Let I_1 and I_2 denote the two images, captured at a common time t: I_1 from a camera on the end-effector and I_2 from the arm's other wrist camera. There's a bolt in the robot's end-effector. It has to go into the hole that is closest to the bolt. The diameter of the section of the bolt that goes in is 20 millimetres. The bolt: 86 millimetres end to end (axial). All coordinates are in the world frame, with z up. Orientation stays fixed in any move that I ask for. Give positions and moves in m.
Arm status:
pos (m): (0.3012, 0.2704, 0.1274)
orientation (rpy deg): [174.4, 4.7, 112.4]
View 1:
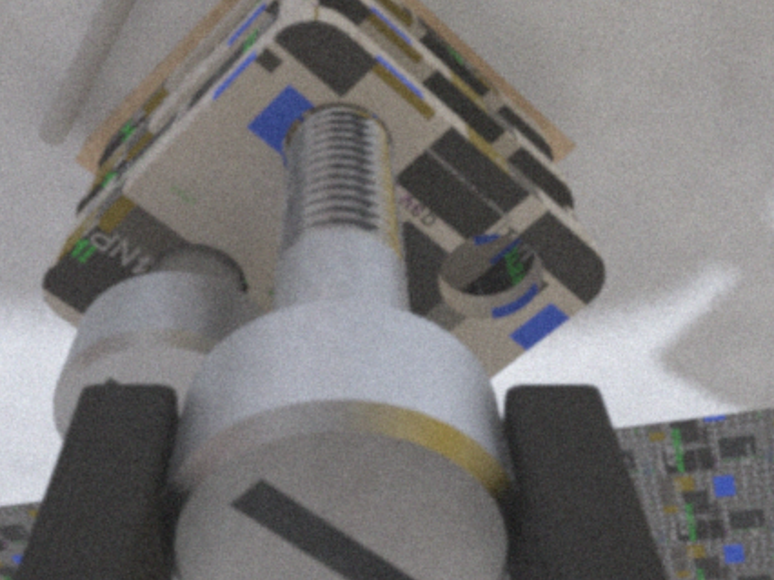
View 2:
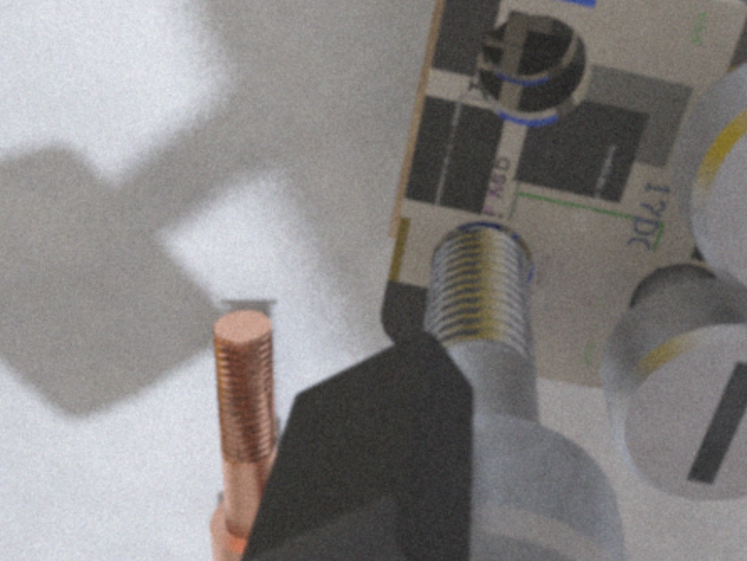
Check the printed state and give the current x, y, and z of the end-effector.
(0.3012, 0.2704, 0.1274)

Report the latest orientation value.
[174.4, 4.7, 112.4]
